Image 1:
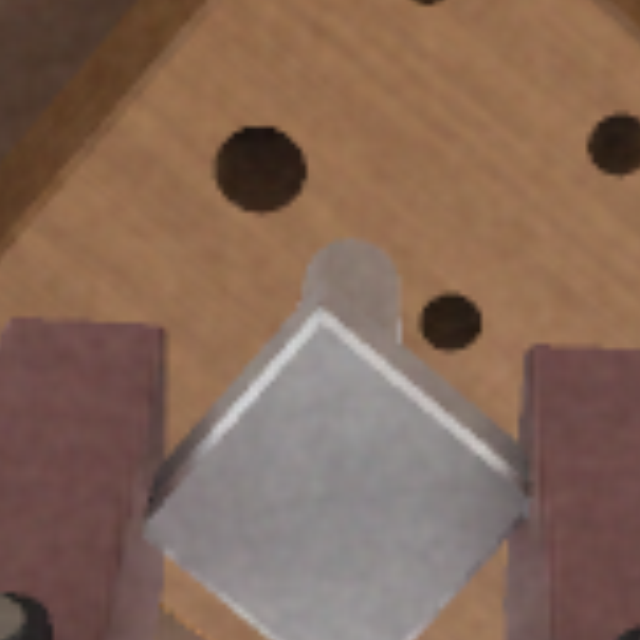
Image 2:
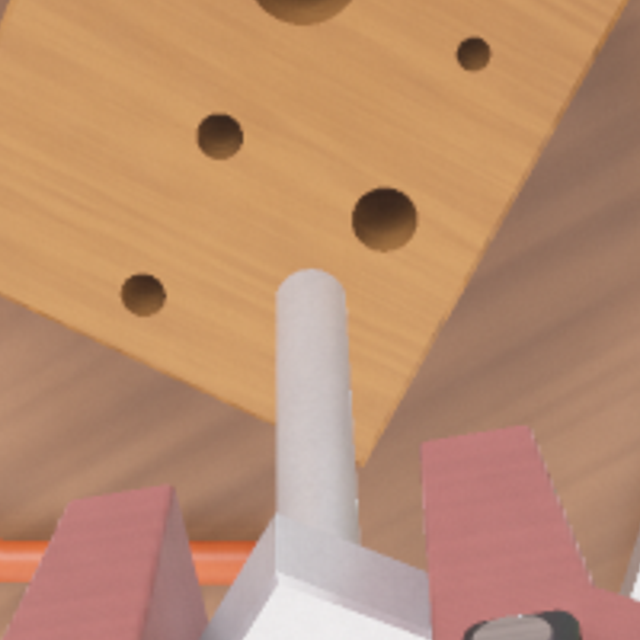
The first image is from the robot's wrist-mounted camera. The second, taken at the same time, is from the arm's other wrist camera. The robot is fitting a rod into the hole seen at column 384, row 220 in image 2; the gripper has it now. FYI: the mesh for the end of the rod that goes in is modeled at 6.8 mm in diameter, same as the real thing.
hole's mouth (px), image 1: (260, 169)
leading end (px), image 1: (351, 286)
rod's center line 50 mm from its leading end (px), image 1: (338, 483)
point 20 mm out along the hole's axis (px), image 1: (245, 269)
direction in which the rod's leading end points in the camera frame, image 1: [0.01, -0.28, 0.96]
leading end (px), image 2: (310, 300)
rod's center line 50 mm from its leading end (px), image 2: (320, 632)
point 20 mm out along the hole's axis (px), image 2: (386, 278)
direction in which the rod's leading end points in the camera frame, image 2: [-0.02, -0.63, 0.78]
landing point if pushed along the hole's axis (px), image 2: (316, 232)
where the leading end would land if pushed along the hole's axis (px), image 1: (356, 174)

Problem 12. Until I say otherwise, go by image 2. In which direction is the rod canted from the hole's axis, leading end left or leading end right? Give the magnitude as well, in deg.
left, 2°

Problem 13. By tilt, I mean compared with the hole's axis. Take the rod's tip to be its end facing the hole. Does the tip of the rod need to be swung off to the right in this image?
Yes.

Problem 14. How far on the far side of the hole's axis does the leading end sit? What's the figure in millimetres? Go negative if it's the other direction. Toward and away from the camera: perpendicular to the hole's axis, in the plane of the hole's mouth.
1.6

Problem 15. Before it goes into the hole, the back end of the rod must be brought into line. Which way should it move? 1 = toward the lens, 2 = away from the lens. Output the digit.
1

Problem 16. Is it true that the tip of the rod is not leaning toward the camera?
No

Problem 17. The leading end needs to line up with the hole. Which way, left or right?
right

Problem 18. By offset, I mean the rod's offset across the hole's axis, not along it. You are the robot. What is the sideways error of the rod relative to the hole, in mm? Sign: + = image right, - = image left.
-7.4 mm
